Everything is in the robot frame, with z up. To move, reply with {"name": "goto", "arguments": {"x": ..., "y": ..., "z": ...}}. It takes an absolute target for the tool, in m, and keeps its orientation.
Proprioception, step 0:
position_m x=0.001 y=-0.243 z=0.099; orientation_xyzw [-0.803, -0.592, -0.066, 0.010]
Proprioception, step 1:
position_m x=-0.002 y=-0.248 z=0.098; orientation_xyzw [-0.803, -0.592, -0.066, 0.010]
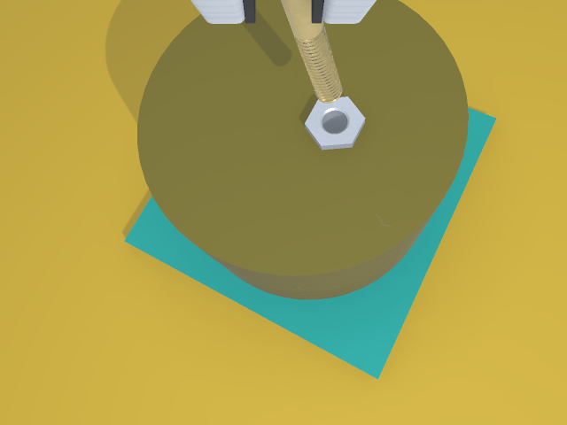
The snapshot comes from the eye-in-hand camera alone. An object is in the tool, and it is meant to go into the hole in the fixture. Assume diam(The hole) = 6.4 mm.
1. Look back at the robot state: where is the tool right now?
x=-0.002 y=-0.248 z=0.098
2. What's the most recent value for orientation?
[-0.803, -0.592, -0.066, 0.010]
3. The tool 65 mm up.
{"name": "goto", "arguments": {"x": -0.002, "y": -0.248, "z": 0.163}}
